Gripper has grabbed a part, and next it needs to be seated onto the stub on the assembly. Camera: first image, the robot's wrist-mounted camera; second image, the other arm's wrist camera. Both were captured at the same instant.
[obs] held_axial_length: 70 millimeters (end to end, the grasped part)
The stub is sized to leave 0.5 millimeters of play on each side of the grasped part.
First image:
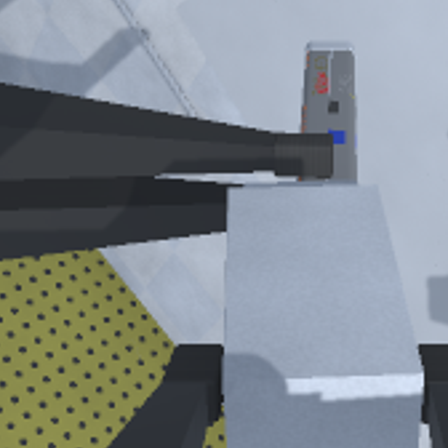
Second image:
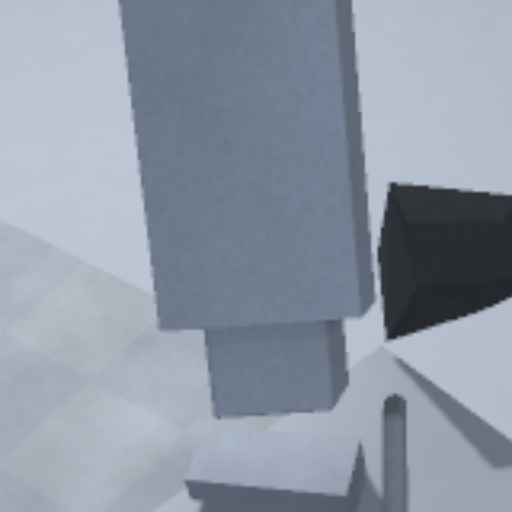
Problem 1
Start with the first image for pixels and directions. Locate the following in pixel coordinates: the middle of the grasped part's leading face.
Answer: (301, 210)
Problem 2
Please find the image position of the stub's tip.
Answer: (324, 257)
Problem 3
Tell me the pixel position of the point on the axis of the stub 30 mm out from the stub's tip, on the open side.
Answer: (322, 347)
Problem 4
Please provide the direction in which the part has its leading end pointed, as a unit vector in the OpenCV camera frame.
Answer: [-0.07, -0.55, 0.83]
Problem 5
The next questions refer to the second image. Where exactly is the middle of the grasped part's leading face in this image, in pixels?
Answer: (286, 400)
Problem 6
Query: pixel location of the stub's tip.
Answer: (394, 403)
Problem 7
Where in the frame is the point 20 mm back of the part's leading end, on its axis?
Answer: (270, 237)
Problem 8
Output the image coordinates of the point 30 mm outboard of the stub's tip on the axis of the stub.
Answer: (392, 163)
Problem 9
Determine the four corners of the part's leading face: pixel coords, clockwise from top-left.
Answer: (212, 419), (245, 391), (349, 384), (333, 411)
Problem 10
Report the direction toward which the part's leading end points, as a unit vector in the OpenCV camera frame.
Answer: [0.07, 0.97, 0.23]
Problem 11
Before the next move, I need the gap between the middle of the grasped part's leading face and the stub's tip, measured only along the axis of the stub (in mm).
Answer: 1.6
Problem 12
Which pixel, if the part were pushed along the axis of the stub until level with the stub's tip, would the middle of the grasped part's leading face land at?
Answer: (286, 412)
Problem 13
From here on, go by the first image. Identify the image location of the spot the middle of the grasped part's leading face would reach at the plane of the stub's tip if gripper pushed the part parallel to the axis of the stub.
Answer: (301, 206)
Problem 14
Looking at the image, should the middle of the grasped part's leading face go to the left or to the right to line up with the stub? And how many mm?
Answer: 5.6 mm right
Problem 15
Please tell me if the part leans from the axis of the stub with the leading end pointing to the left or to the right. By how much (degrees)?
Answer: 5° left
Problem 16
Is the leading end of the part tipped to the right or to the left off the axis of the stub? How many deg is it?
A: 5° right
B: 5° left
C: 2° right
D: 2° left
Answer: B
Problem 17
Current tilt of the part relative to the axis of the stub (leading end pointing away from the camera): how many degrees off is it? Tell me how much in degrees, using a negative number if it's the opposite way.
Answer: 4
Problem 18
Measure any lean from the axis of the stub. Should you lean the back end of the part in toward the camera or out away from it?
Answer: away
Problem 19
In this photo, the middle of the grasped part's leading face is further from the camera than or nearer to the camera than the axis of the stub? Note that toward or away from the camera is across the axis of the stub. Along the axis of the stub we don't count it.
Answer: Nearer
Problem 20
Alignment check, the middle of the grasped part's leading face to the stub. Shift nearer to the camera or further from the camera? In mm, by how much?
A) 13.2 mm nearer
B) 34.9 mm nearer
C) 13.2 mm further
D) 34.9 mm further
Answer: C
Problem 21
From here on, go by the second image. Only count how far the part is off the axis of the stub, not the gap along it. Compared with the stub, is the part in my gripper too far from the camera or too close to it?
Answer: It's too close to the camera.
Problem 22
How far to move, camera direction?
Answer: 4.0 mm away from the camera.
